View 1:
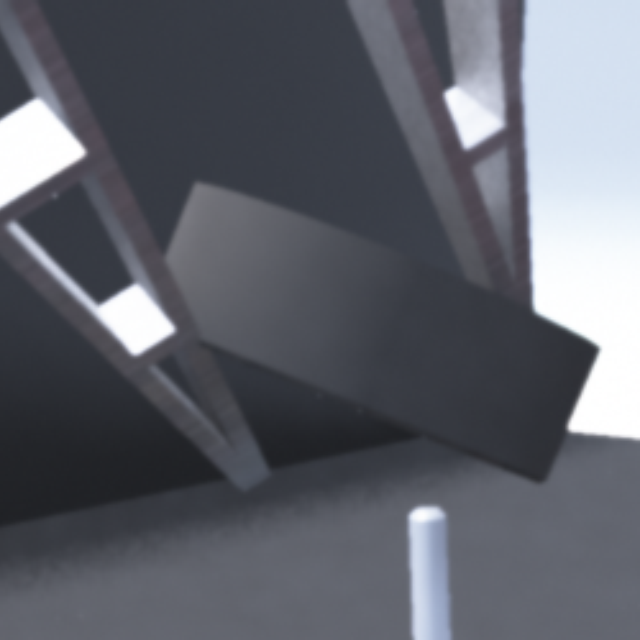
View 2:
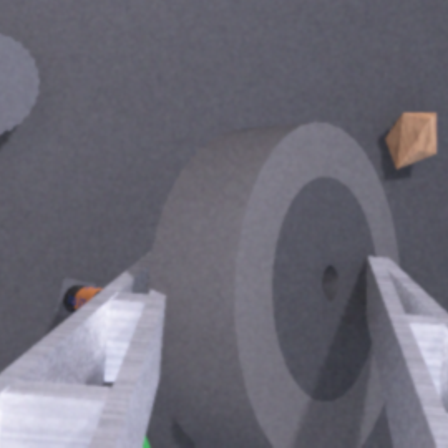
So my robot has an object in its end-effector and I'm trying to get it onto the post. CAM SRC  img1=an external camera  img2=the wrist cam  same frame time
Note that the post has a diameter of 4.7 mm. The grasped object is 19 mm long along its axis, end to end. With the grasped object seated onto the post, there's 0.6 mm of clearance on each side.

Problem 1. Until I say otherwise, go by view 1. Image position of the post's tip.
(427, 509)
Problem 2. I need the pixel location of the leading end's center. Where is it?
(340, 403)
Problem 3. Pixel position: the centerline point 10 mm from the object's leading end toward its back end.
(369, 333)
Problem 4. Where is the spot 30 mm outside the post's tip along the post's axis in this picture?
(418, 280)
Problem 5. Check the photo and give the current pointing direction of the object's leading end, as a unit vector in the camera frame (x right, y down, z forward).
[-0.37, 0.92, 0.12]
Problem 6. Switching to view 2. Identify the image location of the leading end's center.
(246, 279)
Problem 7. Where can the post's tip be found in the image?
(250, 331)
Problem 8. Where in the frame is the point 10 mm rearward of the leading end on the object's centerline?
(288, 281)
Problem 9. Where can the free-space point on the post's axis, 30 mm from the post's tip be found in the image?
(325, 344)
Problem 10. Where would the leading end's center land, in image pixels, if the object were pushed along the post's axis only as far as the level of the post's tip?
(217, 277)
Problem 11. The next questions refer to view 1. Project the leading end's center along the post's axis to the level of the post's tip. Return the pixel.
(345, 503)
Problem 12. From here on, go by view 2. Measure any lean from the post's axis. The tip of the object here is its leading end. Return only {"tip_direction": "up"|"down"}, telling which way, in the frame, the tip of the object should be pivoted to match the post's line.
{"tip_direction": "up"}
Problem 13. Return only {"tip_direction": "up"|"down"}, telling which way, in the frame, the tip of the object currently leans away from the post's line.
{"tip_direction": "down"}
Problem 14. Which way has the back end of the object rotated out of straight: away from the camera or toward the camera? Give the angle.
Away from the camera, 26.2°
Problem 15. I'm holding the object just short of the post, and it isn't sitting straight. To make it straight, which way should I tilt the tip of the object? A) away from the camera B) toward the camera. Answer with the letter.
A
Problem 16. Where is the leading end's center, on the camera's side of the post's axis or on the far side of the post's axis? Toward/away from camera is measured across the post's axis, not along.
camera's side
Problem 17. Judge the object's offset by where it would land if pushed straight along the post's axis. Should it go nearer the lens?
No
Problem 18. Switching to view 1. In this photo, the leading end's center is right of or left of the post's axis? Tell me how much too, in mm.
left, 10.8 mm
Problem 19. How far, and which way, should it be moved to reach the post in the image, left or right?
10.8 mm right
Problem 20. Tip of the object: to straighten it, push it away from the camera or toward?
Away
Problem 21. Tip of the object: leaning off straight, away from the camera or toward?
Toward
